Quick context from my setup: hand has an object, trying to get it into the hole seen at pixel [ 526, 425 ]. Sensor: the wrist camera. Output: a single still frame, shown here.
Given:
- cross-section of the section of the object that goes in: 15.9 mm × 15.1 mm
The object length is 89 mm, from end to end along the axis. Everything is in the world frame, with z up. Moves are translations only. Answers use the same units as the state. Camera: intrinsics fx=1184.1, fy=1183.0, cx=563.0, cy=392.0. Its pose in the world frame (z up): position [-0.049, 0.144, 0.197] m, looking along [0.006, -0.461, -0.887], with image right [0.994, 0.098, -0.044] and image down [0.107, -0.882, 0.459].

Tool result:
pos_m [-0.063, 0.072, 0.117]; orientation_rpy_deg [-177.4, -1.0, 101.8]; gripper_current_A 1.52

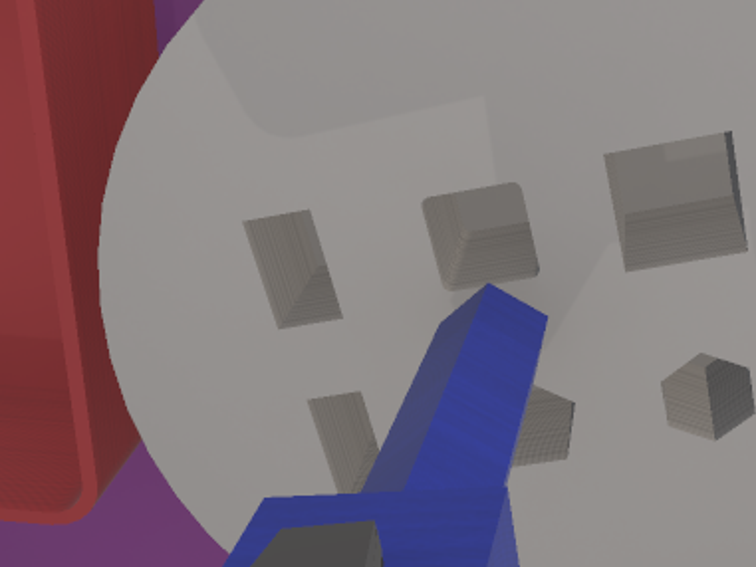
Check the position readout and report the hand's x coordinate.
-0.063
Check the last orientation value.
[-177.4, -1.0, 101.8]
